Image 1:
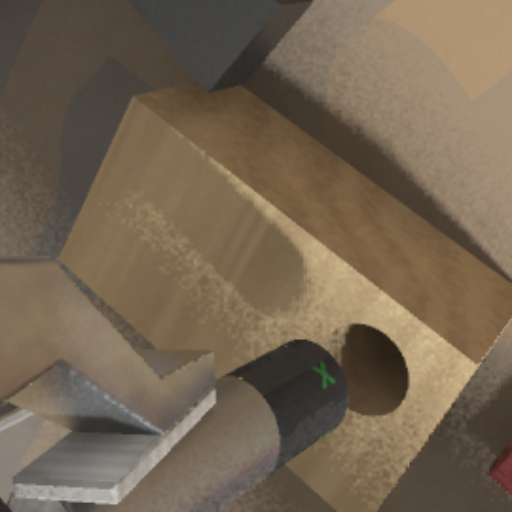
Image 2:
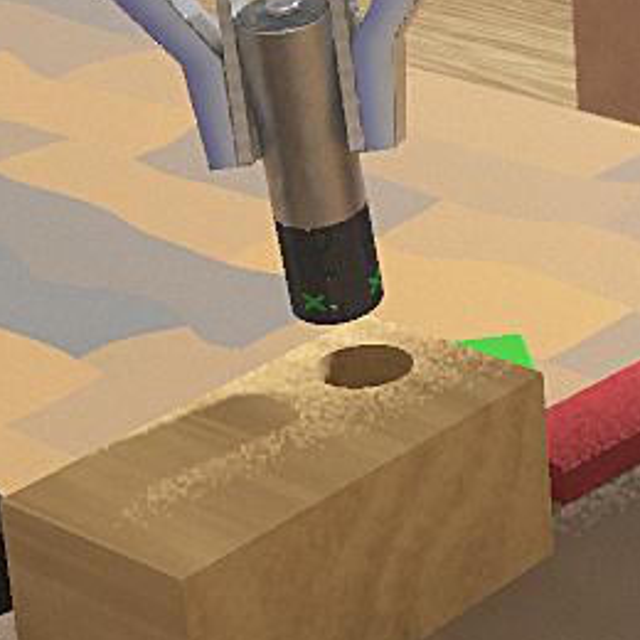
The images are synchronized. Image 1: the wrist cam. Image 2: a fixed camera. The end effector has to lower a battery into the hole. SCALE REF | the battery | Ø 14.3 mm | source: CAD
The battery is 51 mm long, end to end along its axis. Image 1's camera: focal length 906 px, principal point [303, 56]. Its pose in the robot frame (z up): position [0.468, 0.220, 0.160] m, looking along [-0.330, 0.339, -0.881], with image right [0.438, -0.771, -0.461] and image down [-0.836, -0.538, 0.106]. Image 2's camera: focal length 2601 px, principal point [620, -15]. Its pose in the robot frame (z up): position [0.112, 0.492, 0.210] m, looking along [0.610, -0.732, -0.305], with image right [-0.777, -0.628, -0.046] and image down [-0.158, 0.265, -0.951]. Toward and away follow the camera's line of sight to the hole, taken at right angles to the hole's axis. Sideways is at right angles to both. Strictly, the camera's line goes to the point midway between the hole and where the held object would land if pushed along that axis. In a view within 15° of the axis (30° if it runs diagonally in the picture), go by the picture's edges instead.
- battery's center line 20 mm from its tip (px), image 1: [225, 436]
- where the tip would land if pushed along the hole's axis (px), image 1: [344, 352]
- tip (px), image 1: [309, 385]
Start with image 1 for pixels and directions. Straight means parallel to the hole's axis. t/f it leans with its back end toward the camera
false
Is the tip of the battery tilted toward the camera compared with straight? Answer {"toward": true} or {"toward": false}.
{"toward": true}
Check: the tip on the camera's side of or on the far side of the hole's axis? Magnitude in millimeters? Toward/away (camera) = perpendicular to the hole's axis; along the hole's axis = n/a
0.6 mm to the far side
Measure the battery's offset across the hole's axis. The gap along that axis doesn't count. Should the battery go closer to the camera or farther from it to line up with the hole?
Closer
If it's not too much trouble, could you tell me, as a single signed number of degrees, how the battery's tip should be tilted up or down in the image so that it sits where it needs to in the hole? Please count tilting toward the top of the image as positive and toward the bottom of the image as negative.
+8°
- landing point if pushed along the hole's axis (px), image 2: [344, 375]
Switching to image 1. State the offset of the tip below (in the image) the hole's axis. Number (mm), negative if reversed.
-4.0
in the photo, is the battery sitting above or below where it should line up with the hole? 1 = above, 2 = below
1
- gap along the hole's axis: 12.5 mm
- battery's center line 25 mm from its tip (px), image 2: [311, 159]
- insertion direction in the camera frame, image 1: [0.46, -0.11, 0.88]
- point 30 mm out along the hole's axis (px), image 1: [273, 462]
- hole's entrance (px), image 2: [363, 366]
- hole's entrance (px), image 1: [363, 370]
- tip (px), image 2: [338, 301]
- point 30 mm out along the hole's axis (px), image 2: [348, 188]
